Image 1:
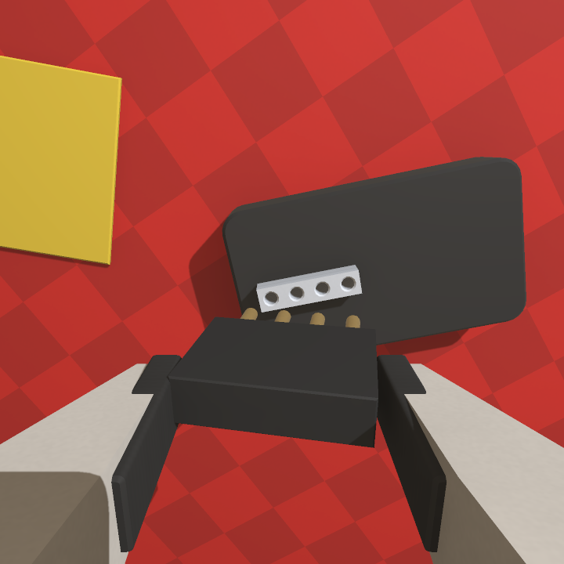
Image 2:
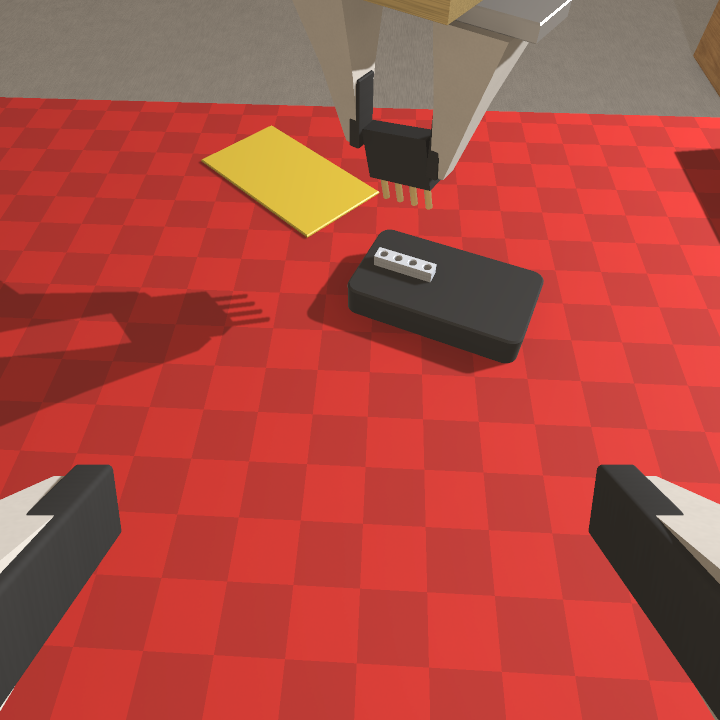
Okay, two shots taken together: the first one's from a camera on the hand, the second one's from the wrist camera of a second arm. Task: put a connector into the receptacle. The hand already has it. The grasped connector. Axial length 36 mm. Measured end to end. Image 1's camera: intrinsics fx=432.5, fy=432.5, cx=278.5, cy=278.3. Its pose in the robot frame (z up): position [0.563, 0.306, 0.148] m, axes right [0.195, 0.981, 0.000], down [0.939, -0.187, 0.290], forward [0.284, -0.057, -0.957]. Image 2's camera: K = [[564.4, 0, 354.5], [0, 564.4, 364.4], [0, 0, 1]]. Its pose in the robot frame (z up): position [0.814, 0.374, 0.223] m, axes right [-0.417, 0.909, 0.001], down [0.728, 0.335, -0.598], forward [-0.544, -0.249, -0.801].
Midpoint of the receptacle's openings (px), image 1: [309, 291]
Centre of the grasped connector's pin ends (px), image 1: [301, 317]
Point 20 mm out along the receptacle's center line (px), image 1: [314, 315]
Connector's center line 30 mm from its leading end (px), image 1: [276, 390]
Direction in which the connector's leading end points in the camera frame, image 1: [0.19, -0.33, 0.93]
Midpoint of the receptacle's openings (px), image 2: [405, 260]
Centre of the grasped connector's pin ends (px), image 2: [407, 202]
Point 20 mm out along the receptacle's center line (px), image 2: [408, 229]
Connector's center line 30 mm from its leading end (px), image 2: [399, 142]
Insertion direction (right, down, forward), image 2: [0.00, 0.60, 0.80]
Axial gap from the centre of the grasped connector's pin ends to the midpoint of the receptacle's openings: 32 mm
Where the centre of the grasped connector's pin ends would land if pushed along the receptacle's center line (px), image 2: [402, 252]
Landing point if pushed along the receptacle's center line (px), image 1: [296, 278]

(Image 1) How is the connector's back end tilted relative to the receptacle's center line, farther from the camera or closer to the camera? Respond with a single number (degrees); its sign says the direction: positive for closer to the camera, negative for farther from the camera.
-1

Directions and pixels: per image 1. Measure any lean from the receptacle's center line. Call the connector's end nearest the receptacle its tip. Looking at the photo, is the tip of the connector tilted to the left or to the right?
To the right.

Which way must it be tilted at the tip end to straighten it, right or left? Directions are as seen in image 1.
left

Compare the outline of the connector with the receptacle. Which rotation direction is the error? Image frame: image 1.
Clockwise

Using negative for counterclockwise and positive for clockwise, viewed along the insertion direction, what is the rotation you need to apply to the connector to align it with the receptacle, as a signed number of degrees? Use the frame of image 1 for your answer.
-11°

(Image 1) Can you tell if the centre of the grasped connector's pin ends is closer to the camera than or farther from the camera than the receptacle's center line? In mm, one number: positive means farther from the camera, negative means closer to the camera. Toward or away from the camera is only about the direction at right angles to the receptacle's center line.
-5

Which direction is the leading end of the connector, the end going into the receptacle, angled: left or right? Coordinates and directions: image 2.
right
